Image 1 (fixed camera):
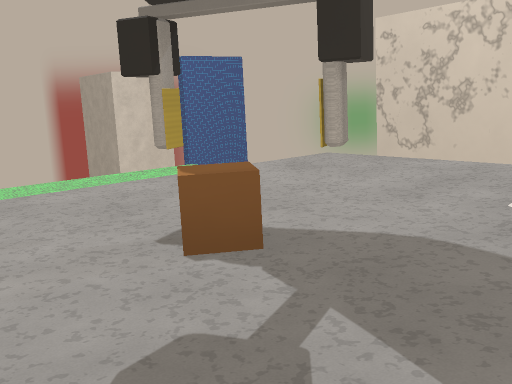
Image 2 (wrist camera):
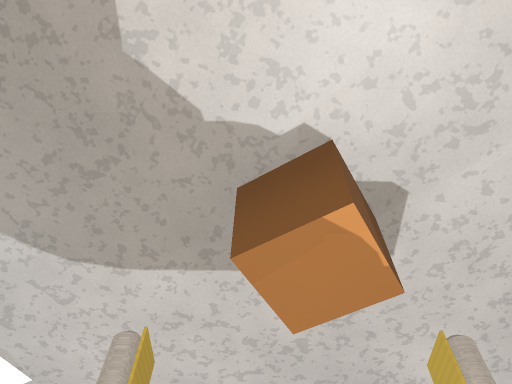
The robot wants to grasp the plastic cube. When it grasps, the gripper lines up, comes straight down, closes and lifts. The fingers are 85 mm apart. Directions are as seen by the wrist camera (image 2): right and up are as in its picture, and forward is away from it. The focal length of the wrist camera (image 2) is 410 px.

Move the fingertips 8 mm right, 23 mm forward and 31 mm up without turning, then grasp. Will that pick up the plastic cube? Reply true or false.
true

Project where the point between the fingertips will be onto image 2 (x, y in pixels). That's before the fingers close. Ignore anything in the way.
(308, 235)
